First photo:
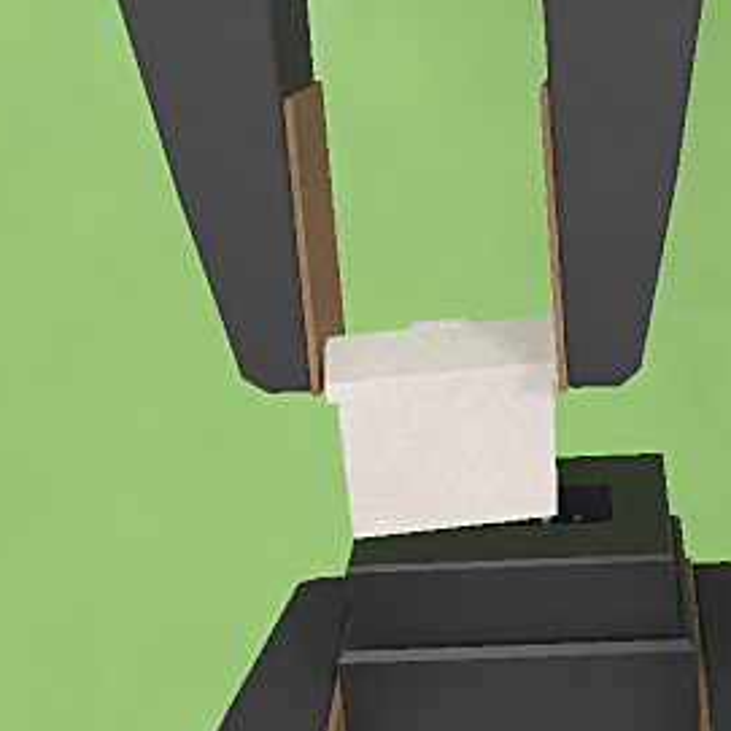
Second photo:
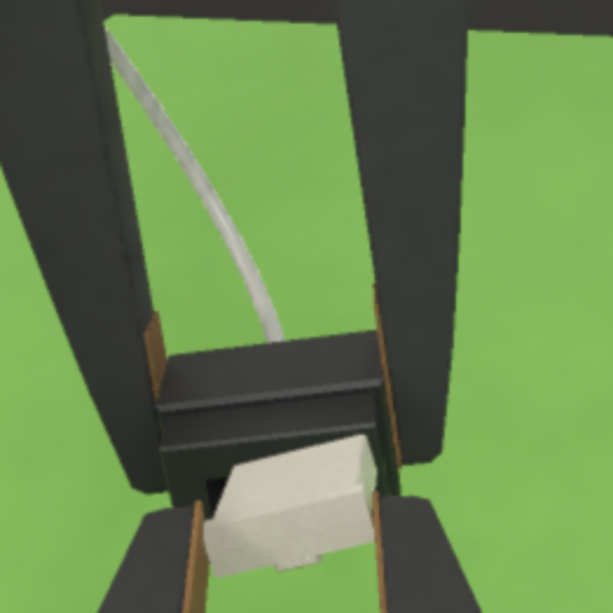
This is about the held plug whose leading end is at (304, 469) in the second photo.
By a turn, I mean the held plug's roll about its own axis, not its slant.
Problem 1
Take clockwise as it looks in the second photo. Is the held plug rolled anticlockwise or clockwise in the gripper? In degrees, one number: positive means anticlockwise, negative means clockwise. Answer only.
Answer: +13
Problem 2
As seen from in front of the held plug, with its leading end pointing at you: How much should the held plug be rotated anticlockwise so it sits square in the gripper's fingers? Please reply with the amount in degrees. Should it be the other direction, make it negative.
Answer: +13
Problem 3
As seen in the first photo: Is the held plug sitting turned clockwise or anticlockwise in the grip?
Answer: anticlockwise
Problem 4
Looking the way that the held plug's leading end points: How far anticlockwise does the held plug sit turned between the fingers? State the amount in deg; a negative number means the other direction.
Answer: +13
